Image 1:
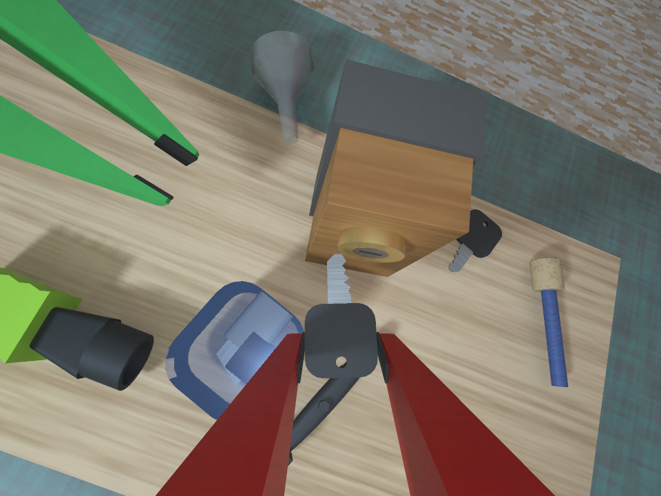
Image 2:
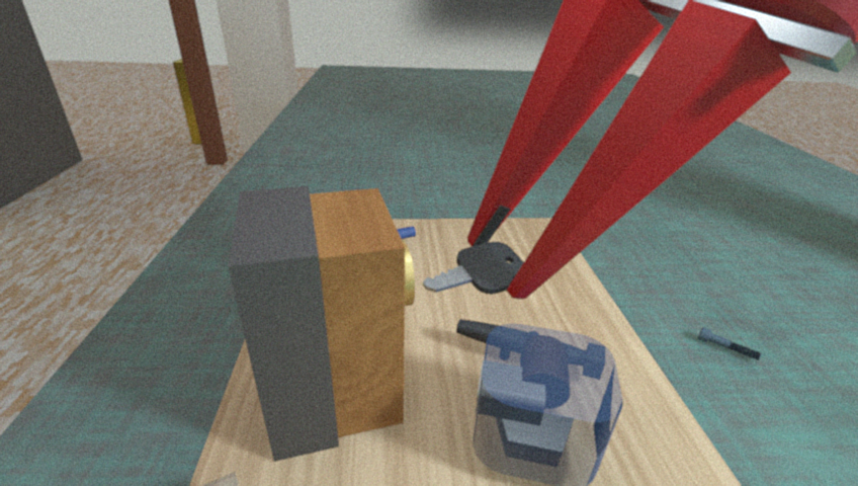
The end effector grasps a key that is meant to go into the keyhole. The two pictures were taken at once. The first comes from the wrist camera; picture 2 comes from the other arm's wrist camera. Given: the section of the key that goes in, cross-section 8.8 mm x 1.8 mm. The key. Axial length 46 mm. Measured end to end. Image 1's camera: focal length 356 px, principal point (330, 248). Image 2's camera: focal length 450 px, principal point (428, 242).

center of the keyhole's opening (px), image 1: (370, 253)
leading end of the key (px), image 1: (338, 254)
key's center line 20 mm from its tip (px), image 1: (339, 305)
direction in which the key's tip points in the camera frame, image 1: [-0.02, -0.97, 0.25]
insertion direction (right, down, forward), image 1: [0.16, -0.95, 0.27]
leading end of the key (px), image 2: (424, 285)
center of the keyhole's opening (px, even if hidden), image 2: (406, 272)
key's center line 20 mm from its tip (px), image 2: (467, 273)
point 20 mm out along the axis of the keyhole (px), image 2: (452, 266)
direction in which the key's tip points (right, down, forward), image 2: [-0.89, 0.21, -0.40]
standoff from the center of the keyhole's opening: 4 mm
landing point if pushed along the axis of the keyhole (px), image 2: (414, 286)
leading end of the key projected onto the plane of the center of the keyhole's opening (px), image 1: (339, 245)
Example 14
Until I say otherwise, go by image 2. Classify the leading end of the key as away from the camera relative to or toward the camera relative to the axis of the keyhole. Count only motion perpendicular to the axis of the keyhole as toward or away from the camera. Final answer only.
toward
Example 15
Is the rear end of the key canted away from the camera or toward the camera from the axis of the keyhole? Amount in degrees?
8 degrees away
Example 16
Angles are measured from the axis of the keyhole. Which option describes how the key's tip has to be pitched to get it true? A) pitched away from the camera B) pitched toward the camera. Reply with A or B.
A
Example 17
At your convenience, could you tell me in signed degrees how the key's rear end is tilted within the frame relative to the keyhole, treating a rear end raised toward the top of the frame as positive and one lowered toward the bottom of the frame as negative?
+7°
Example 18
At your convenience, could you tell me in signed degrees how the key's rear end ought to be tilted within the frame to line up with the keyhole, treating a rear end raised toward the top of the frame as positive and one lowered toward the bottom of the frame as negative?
-7°
